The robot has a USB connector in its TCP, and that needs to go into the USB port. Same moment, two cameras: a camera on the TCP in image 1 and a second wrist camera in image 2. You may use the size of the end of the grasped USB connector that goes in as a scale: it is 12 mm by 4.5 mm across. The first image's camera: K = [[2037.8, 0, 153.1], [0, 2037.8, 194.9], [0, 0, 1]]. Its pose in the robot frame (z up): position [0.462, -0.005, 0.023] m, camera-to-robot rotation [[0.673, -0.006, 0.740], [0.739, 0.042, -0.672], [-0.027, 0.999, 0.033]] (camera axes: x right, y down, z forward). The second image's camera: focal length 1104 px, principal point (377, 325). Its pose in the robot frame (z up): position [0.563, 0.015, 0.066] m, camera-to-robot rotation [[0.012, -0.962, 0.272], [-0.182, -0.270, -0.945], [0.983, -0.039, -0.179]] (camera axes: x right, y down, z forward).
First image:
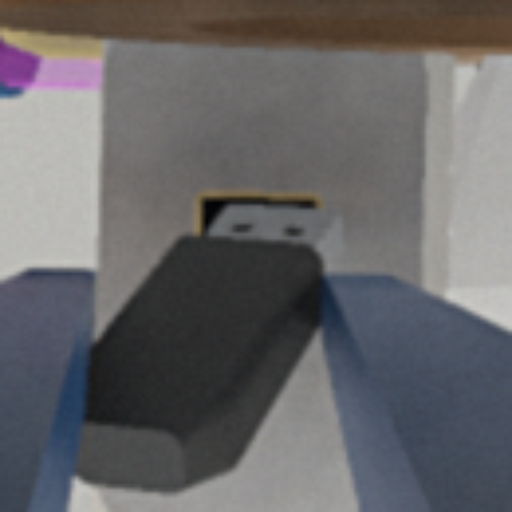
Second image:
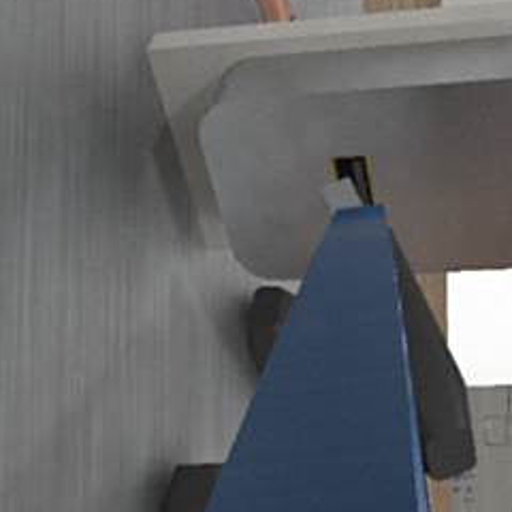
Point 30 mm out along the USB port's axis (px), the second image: (327, 314)
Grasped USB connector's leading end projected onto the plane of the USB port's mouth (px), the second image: (350, 169)
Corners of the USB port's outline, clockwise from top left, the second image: (332, 157), (365, 155), (377, 222), (346, 224)
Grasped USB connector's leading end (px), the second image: (341, 209)
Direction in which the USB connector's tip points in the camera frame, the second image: [-0.32, -0.72, 0.61]
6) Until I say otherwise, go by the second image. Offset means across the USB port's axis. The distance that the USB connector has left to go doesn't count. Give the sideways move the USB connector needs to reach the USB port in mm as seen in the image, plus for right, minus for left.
+1 mm
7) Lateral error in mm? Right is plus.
-1 mm
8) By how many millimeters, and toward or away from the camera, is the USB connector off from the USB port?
4 mm toward the camera.
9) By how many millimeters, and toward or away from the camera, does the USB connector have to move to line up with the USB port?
4 mm away from the camera.
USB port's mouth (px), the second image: (355, 190)
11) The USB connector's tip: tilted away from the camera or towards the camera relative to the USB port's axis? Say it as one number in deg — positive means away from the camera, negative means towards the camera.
-4
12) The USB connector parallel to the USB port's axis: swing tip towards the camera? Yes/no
No
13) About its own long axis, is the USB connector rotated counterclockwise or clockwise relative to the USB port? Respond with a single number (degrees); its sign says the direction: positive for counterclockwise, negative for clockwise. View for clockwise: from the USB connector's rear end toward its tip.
1
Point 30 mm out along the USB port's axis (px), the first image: (226, 234)
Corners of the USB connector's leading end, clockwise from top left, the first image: (228, 202), (341, 209), (344, 249), (232, 242)
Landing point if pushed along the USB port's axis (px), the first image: (295, 221)
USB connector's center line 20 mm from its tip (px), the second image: (385, 307)
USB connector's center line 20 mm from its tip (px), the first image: (223, 317)
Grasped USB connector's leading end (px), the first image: (286, 226)
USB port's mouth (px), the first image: (258, 221)
